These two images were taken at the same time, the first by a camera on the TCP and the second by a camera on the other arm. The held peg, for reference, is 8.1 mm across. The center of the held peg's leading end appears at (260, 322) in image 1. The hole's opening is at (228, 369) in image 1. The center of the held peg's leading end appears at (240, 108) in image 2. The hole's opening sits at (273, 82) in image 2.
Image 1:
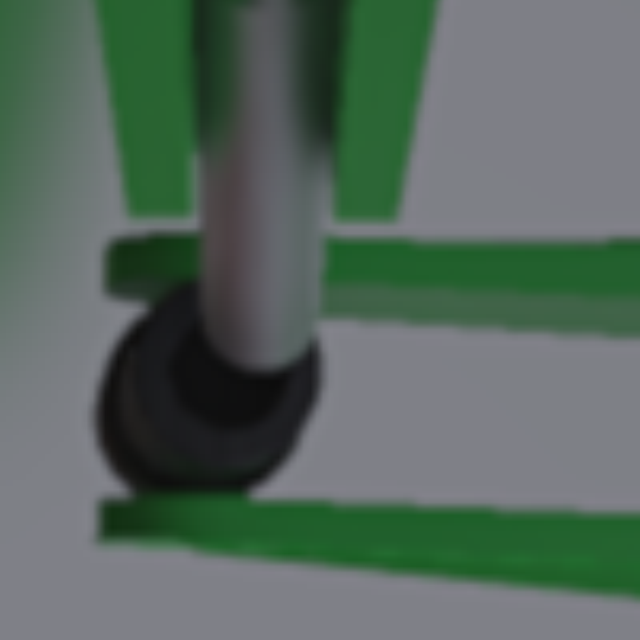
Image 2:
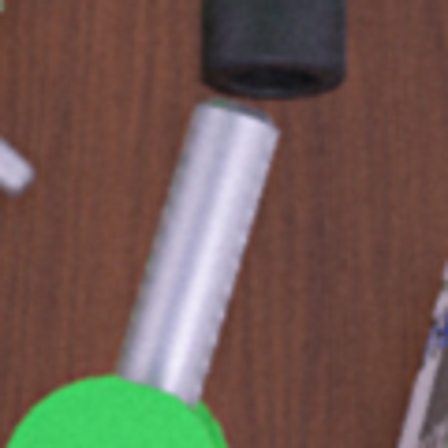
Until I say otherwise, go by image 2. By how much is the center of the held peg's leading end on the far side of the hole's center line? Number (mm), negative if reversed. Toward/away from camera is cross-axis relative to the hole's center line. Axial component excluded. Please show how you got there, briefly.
Leading end at (240, 108), hole at (273, 82)
Gap along the axis ≈ 3.1 mm
Pushed straight in, it lands at (240, 76)
Its miss has a component of 5.8 px toward the camera
Scale that way ≈ 3.04 px/mm
Offset = 5.8 / 3.04 = 1.9 mm
Final answer: -1.9
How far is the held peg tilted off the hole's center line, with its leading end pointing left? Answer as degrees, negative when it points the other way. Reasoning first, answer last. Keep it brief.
Leading end at (240, 108)
20 mm back along its center line: (177, 314)
If it were straight, that would be at (239, 321)
The difference has a component of 62.1 px left
At about 10.92 px/mm, that's 62.1 / 10.92 = 5.7 mm
Its tail end leans asin(5.7 / 20) = 17° that way, so its leading end points right
Final answer: -17
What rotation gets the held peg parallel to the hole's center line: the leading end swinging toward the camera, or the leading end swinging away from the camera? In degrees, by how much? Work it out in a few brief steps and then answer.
If it were straight, the held peg would be seen about 75° from end-on
It's seen about 81° from end-on
Its tail end leans 81 - 75 = 6° away from the camera, so its leading end points toward the camera
Final answer: away, 6°
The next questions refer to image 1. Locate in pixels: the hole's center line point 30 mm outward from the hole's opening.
(272, 314)
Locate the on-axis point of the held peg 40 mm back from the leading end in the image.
(266, 18)
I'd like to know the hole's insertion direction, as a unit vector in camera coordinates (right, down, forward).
[-0.08, -0.04, 1.00]
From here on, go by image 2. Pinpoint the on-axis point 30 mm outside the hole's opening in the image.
(273, 399)
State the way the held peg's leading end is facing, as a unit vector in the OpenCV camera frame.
[0.29, -0.96, 0.06]
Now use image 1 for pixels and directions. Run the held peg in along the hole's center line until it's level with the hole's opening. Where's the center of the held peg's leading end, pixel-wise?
(256, 327)
